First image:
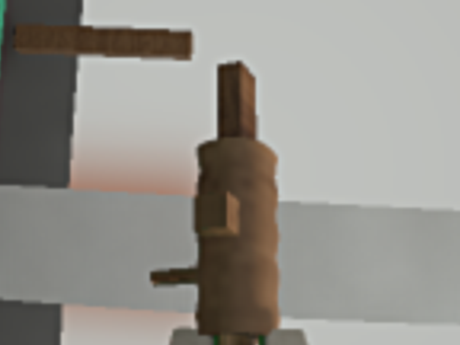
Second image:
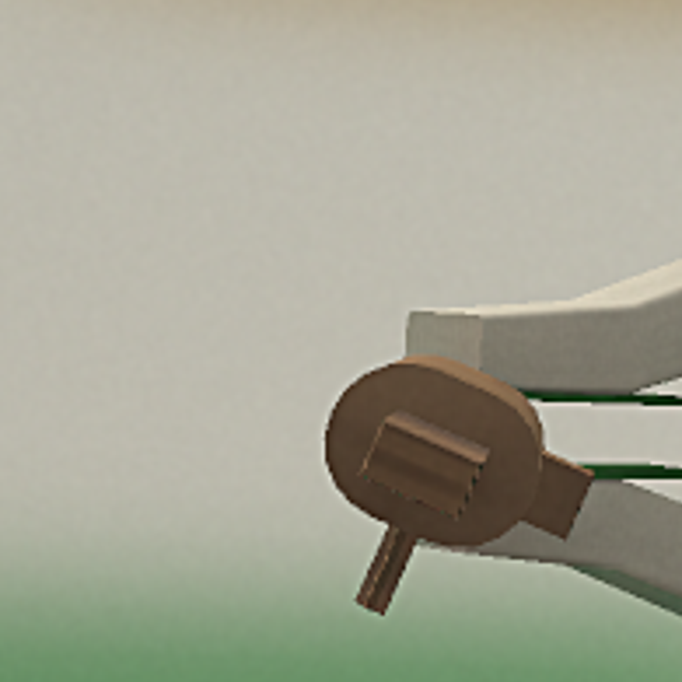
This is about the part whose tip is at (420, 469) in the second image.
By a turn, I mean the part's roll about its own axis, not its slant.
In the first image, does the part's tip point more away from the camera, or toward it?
Away
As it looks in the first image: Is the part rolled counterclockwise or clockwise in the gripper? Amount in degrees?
Counterclockwise, 20.4°
